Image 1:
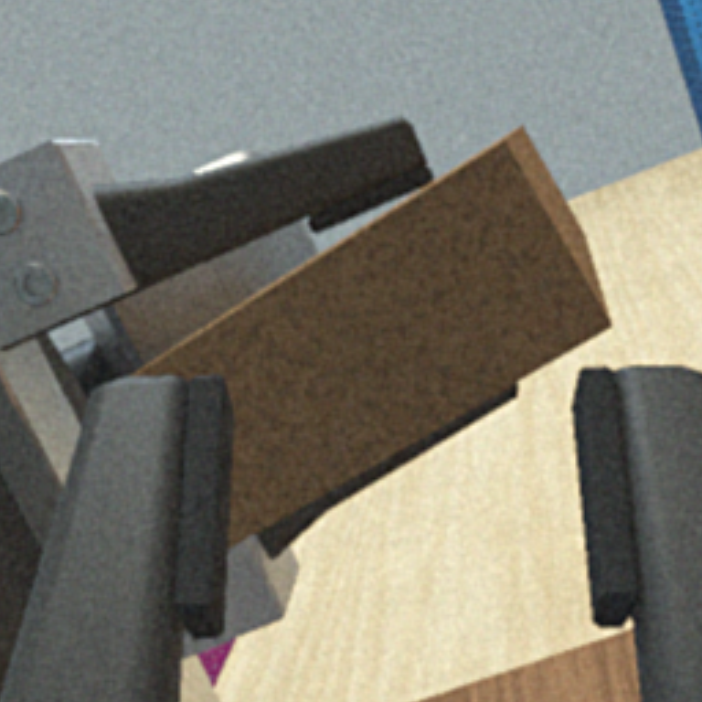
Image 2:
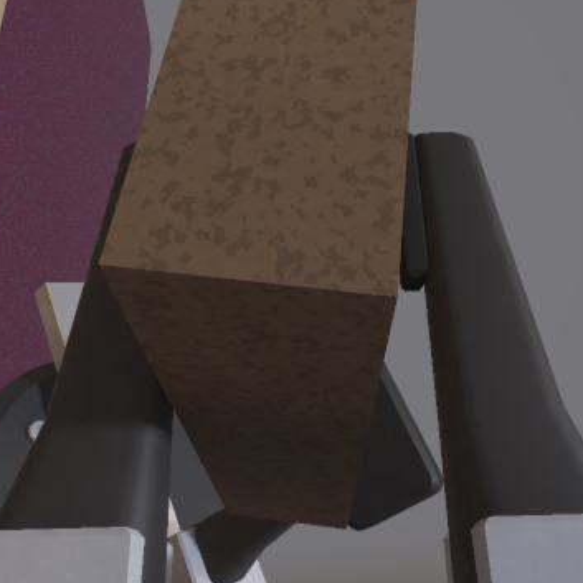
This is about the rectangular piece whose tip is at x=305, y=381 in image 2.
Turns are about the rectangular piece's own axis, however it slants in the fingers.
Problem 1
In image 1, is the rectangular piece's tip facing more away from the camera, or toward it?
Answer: toward
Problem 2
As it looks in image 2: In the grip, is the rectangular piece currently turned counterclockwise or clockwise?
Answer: clockwise
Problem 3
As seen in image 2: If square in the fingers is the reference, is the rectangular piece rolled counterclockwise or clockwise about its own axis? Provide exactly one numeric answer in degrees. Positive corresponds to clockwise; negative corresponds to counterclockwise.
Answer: 8.6
